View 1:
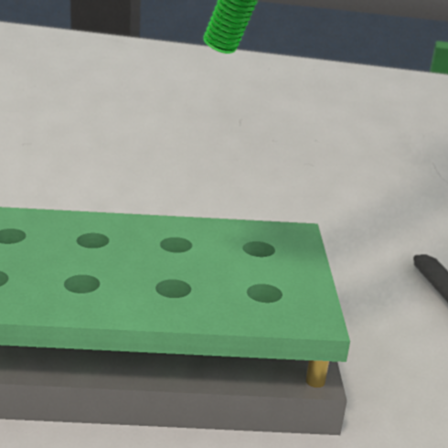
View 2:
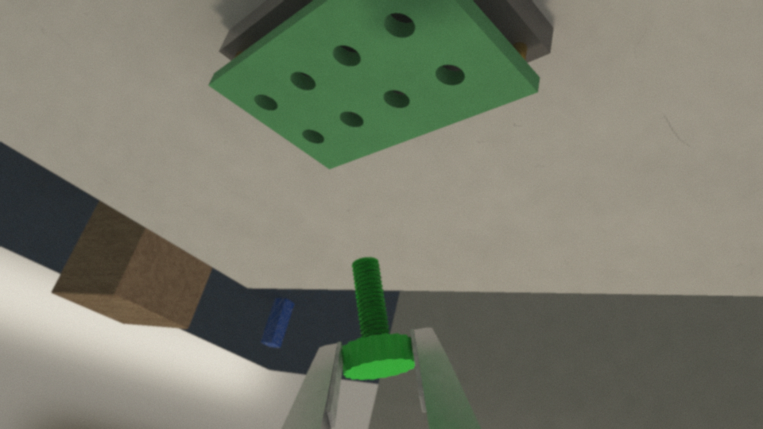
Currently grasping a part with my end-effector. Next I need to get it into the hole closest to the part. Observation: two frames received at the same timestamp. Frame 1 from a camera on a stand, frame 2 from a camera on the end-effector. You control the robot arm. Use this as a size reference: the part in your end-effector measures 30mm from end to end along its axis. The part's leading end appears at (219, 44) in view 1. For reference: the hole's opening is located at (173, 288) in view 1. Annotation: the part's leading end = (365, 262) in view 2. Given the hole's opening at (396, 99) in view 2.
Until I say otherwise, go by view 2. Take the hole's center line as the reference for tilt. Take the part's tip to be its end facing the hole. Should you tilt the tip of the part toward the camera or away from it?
toward
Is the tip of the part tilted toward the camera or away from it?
away
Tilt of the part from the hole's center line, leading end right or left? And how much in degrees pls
21° left
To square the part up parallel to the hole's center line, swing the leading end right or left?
Right
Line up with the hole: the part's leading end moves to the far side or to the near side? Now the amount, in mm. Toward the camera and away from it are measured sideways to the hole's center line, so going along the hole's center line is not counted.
6.4 mm to the far side
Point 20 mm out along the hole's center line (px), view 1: (176, 219)
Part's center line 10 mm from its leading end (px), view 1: (236, 3)
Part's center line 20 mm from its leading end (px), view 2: (374, 330)
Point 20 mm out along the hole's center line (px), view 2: (383, 146)
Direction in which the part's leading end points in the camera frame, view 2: [-0.14, -0.86, 0.48]
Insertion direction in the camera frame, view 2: [0.23, -0.87, 0.44]
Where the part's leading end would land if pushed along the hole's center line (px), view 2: (411, 90)
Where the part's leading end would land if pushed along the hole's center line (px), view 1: (202, 288)
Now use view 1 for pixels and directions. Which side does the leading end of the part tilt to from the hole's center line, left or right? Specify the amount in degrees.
17° left
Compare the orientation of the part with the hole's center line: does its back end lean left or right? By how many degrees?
17° right
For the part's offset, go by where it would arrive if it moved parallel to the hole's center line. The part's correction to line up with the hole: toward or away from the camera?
Toward
